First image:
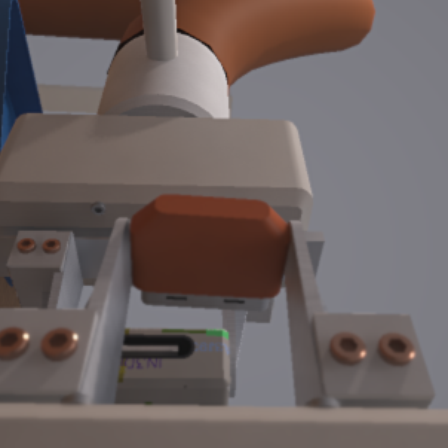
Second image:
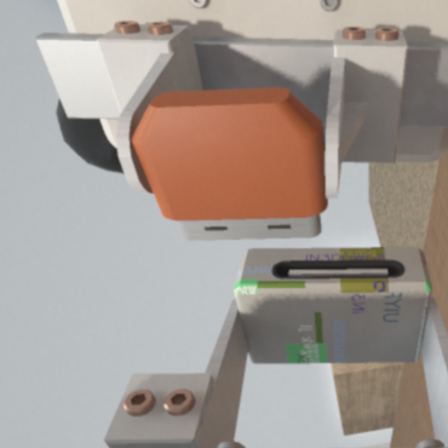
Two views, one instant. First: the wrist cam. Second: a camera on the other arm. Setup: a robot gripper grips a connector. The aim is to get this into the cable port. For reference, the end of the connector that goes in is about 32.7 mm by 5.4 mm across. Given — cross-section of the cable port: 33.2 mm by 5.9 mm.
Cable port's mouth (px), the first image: (129, 346)
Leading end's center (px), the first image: (204, 301)
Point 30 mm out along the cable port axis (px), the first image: (119, 268)
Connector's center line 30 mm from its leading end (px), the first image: (212, 206)
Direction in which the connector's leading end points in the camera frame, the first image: [-0.08, 0.76, 0.65]
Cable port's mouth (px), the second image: (338, 269)
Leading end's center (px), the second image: (252, 232)
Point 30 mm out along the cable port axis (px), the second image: (336, 158)
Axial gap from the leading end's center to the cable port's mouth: 14.0 mm
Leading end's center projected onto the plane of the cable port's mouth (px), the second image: (260, 279)
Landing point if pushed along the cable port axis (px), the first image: (203, 334)

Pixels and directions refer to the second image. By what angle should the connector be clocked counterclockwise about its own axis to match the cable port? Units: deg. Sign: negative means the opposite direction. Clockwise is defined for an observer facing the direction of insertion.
2

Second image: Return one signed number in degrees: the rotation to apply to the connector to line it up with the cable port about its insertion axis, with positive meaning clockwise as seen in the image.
-2

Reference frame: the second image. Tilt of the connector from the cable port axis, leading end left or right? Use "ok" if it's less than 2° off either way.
Right

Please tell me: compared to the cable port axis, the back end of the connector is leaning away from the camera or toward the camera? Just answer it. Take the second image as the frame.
Toward

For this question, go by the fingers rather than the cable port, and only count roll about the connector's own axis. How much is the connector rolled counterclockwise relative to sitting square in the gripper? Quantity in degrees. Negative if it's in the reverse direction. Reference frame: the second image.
0

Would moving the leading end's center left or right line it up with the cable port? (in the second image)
Right

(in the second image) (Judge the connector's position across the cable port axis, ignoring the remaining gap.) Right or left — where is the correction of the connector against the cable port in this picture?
Right

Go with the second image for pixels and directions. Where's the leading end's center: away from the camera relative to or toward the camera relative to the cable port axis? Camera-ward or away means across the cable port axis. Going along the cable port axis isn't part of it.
Toward

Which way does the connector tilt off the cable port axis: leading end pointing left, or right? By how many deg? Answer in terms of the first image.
Left, 2°
